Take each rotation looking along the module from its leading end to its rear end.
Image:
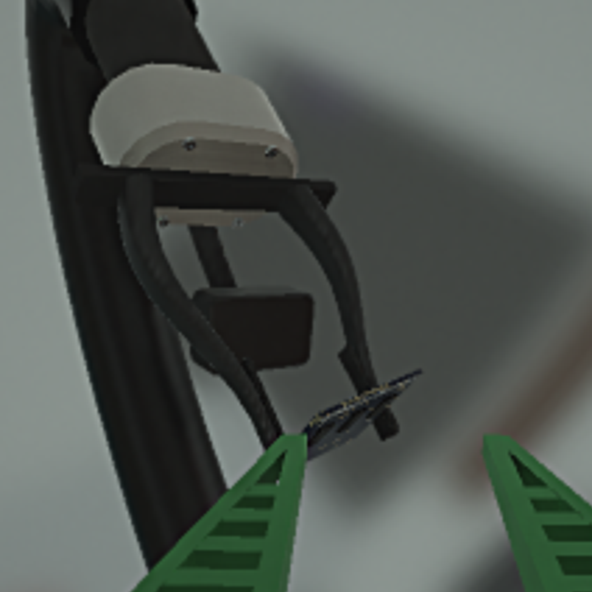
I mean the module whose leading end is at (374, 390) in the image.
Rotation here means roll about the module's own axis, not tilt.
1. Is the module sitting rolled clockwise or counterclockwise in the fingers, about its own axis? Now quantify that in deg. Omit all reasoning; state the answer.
counterclockwise, 10 degrees
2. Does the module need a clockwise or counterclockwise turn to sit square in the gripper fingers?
clockwise
